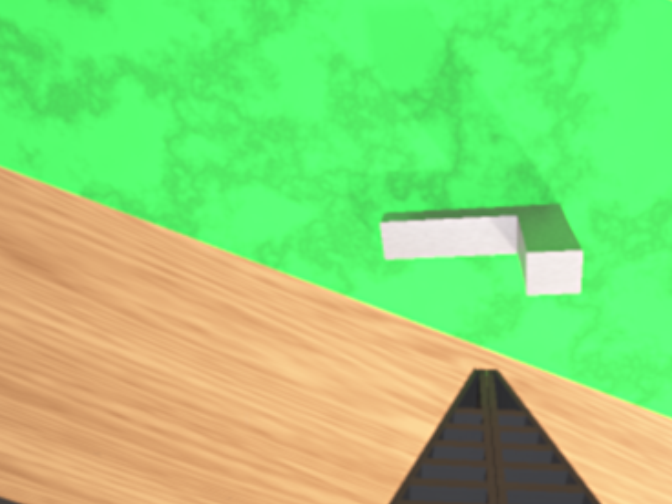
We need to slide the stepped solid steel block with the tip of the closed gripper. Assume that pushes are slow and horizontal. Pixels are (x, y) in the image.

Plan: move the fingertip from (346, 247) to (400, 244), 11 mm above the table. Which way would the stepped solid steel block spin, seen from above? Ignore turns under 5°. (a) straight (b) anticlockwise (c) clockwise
a
